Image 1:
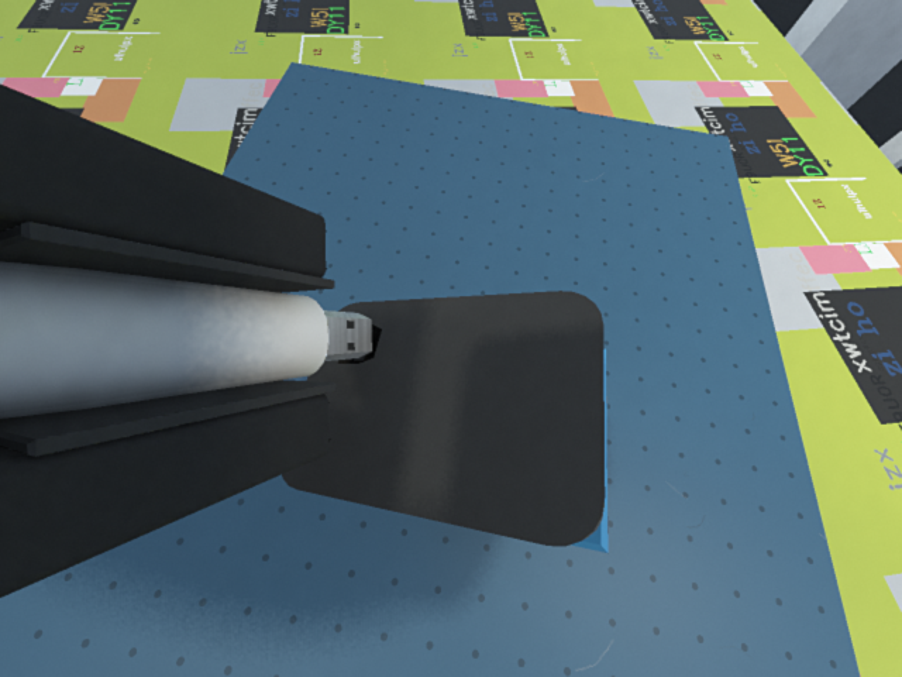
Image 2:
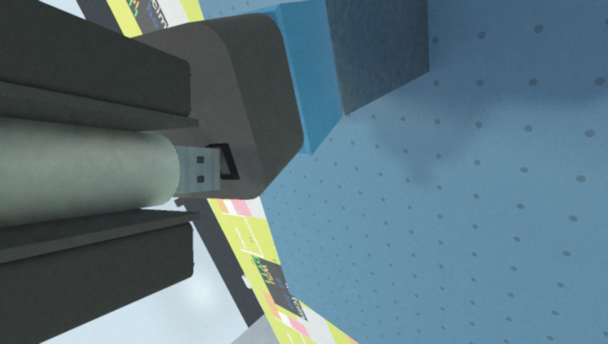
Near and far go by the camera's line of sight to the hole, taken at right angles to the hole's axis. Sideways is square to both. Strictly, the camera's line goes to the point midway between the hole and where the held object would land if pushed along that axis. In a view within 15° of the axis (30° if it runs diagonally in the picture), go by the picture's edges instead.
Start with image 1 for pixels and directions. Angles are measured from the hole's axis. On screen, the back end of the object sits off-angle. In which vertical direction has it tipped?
Down
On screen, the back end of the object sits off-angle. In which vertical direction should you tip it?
Up
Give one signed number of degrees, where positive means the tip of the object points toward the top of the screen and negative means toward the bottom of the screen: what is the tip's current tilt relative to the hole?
24
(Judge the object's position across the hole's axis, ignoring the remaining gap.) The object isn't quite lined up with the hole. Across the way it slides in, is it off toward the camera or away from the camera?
toward
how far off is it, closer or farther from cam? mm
closer, 0.9 mm
